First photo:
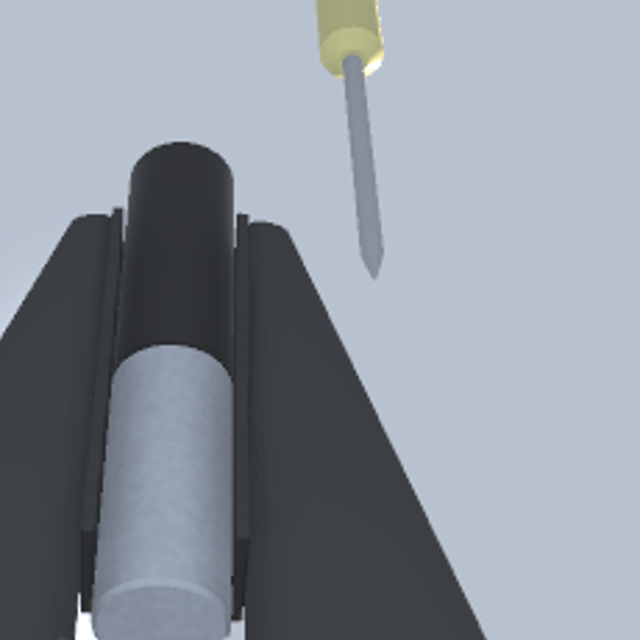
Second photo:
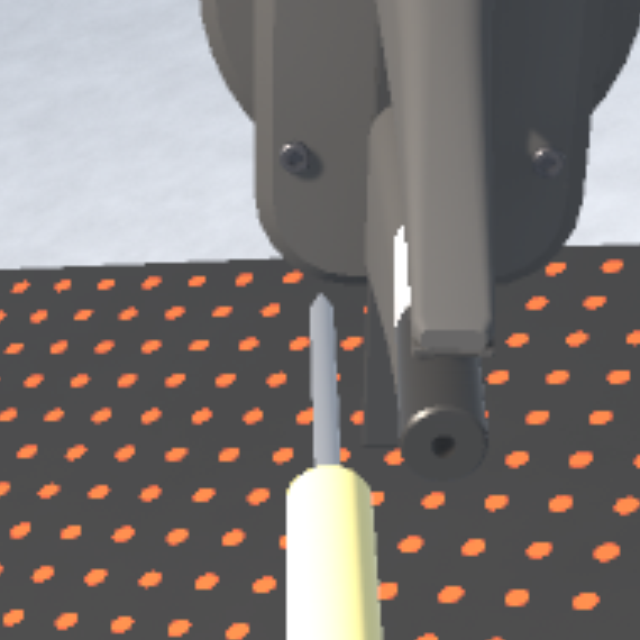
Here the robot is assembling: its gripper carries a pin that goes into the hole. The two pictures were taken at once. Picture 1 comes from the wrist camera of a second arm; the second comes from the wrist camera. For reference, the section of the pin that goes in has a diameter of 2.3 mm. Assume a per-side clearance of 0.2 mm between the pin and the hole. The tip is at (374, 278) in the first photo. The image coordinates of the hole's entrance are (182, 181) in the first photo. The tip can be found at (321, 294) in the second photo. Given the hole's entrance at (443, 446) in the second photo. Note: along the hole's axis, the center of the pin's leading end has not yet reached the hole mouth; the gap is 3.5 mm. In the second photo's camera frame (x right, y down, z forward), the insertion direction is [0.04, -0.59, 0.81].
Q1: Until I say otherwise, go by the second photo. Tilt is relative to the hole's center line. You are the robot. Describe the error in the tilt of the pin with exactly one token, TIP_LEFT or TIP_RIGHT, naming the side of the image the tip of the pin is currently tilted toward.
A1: TIP_LEFT
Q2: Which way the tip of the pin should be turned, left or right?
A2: It should be turned to the right.
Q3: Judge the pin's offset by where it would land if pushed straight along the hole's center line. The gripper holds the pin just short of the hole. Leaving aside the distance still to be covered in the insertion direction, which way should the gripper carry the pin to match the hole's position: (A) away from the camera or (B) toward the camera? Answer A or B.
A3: A
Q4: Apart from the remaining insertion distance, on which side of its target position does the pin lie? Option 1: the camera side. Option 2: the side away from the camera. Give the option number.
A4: 1
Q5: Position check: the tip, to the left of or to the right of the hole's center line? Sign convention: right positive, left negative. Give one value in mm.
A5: -12.1
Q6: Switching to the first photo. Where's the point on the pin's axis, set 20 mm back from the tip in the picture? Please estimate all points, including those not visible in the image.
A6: (361, 149)
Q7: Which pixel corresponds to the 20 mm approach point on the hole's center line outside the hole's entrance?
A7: (187, 59)
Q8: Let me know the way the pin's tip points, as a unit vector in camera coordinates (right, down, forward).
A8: [-0.03, 0.62, -0.78]
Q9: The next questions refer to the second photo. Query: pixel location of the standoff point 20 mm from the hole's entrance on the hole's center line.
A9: (450, 552)
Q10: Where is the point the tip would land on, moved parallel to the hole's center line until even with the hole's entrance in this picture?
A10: (321, 279)
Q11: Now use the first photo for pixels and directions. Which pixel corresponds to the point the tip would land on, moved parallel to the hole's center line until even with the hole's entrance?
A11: (377, 302)
